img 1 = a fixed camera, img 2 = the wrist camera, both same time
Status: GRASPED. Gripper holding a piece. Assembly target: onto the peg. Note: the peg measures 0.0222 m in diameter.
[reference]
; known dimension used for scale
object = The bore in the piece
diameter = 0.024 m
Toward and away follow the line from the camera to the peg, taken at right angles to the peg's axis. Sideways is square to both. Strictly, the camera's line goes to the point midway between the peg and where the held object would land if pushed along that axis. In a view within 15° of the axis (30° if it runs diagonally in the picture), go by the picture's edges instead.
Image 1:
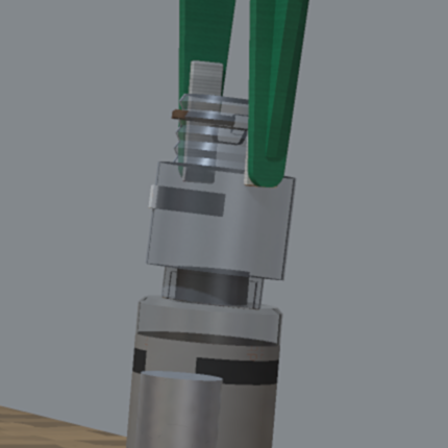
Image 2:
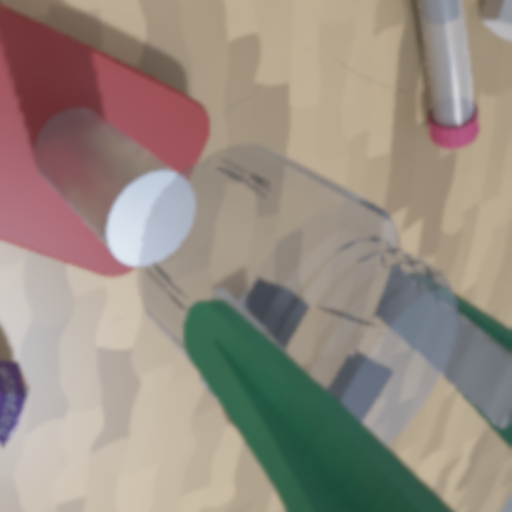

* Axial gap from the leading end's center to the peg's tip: 20 mm
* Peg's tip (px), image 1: [181, 375]
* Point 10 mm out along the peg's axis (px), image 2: [174, 240]
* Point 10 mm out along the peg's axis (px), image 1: [184, 338]
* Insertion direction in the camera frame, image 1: [-0.08, 1.00, -0.01]
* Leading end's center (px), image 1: [210, 303]
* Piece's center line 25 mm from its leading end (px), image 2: [277, 286]
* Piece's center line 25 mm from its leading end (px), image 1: [221, 212]
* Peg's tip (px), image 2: [152, 219]
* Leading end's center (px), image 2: [202, 227]
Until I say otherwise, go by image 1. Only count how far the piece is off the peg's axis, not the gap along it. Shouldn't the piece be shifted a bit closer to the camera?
Yes
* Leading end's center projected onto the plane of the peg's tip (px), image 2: [153, 187]
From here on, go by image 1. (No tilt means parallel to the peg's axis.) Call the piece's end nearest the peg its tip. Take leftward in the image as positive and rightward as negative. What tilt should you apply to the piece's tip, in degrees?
-2°
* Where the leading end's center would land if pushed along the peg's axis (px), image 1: [204, 376]
